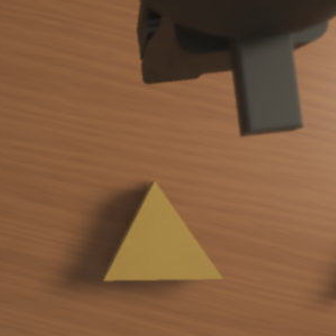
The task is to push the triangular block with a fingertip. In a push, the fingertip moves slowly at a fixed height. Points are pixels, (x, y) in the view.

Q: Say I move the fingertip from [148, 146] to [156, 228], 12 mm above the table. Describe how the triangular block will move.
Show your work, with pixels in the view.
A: In the view, it goes mostly down.
The center of mass is at [158, 244].
The push's line passes through the center of mass.
Pushing down, through the center of mass, slides it with almost no turn.
Answer: It slides along with almost no turn.
